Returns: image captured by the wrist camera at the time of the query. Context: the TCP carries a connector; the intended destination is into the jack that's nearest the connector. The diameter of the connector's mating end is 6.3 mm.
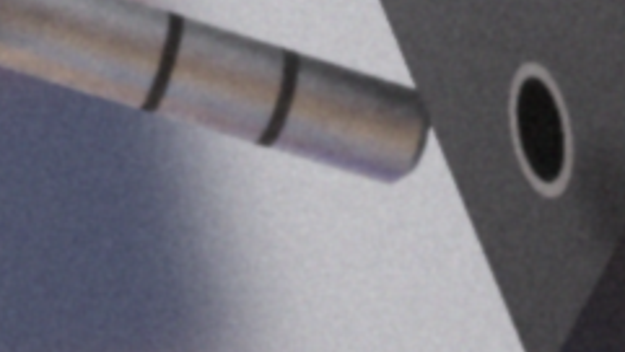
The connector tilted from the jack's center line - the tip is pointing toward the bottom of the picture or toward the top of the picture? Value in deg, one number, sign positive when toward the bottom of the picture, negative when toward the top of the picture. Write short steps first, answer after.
Tip at (415, 140)
20 mm back along its center line: (114, 47)
If it were straight, that would be at (102, 172)
The difference has a component of 123.0 px toward the top of the picture
At about 16.34 px/mm, that's 123.0 / 16.34 = 7.5 mm
Its tail end leans asin(7.5 / 20) = 22° that way, so its tip points toward the bottom of the picture
Final answer: 22
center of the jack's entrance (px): (540, 129)
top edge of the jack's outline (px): (531, 75)
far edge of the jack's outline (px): (517, 131)
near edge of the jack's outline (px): (564, 126)
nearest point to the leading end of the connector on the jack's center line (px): (414, 141)
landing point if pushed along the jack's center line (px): (540, 127)
